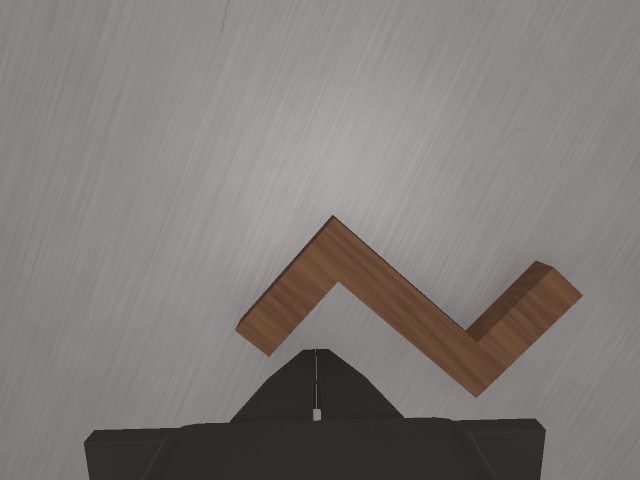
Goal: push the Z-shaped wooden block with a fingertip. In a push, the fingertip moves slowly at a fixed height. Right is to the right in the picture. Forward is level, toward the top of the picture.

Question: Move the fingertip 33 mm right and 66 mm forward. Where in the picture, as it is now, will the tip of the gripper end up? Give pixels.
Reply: [393, 222]

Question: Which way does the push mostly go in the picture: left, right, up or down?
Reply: up

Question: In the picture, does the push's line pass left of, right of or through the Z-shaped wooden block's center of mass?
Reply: Left of it

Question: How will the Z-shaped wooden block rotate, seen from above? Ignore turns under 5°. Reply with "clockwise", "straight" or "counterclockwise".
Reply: clockwise

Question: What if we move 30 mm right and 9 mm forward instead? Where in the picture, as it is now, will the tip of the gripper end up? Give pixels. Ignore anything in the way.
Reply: [382, 347]

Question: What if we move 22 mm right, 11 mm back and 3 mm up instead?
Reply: [364, 390]

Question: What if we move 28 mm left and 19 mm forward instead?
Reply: [253, 328]
